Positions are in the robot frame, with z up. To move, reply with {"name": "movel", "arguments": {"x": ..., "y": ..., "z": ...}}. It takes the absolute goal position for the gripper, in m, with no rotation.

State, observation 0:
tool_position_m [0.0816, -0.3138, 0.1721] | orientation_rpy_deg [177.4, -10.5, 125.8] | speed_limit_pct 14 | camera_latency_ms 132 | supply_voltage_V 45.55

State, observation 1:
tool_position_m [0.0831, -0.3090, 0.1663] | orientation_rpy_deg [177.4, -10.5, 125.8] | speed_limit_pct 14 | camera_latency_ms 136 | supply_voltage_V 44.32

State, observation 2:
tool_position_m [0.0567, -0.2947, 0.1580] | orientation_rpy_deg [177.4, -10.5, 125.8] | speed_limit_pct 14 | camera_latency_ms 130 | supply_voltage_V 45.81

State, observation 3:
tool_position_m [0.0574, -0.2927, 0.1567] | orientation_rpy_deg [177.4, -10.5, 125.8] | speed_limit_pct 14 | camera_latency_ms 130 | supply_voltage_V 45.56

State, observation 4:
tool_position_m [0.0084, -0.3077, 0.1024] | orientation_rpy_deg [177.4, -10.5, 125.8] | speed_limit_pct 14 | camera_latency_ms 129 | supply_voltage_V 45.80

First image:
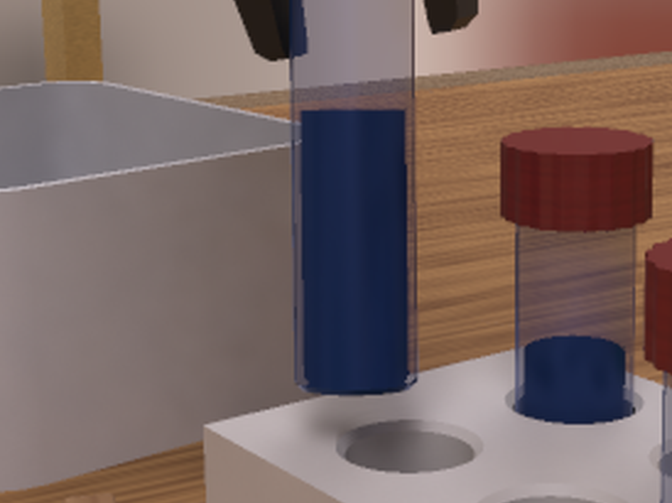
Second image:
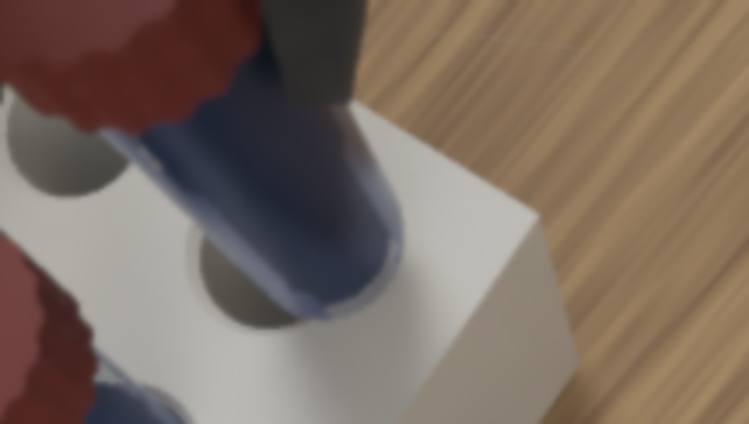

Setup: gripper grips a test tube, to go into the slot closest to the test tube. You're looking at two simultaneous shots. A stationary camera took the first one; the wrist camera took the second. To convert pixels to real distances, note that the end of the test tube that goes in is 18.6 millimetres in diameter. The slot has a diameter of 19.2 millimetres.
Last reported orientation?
[177.4, -10.5, 125.8]

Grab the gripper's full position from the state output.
[0.0084, -0.3077, 0.1024]

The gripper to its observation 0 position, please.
{"name": "movel", "arguments": {"x": 0.0816, "y": -0.3138, "z": 0.1721}}

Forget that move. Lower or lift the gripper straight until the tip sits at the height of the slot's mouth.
{"name": "movel", "arguments": {"x": 0.0084, "y": -0.3077, "z": 0.0953}}

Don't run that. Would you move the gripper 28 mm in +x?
{"name": "movel", "arguments": {"x": 0.0364, "y": -0.3077, "z": 0.1024}}
